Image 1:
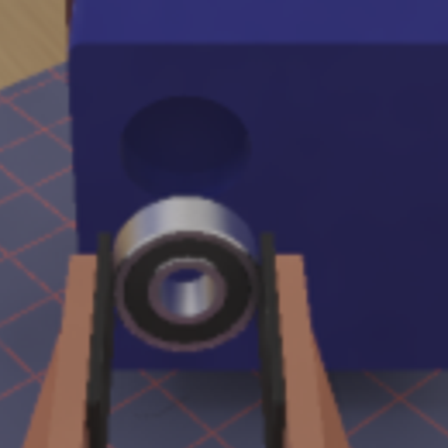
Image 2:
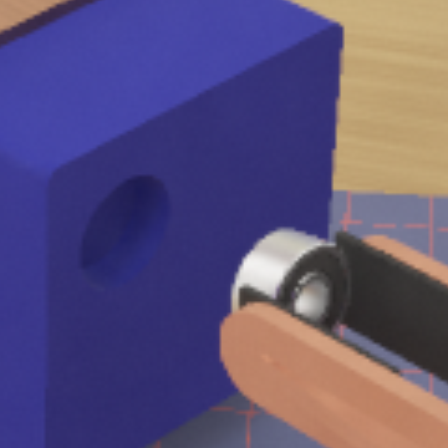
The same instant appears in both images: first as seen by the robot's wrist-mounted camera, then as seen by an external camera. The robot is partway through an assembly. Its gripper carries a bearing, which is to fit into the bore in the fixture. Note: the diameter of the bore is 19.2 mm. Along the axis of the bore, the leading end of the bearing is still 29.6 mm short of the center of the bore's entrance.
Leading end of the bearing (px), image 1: [184, 260]
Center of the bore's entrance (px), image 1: [185, 150]
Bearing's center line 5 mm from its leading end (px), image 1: [186, 282]
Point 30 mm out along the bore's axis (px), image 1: [185, 290]
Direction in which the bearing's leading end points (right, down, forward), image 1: [-0.04, -0.48, 0.88]
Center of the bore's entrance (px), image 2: [125, 233]
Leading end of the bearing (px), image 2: [272, 289]
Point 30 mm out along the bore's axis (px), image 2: [273, 317]
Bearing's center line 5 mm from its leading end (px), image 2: [299, 299]
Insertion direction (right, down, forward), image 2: [-0.61, -0.42, 0.67]
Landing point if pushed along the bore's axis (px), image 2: [125, 207]
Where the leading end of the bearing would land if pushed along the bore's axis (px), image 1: [184, 124]

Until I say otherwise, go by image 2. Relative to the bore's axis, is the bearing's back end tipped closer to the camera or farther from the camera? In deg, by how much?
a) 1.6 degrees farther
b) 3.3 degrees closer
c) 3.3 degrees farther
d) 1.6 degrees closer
b

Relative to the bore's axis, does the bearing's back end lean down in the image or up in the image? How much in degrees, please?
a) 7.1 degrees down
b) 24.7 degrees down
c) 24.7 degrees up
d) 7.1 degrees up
d

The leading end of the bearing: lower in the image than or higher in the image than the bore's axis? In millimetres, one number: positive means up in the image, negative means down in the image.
+3.4

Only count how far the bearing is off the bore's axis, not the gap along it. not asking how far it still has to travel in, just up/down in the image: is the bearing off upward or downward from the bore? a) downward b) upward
b

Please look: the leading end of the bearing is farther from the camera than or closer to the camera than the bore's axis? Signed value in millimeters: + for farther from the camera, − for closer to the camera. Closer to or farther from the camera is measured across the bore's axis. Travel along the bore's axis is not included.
-3.2

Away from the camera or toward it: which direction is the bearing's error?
Toward the camera.

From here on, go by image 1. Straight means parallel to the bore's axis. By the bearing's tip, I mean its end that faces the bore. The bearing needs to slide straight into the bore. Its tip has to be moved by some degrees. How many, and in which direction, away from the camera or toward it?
7.4 degrees, toward the camera.

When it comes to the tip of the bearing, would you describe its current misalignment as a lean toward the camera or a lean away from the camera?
Away
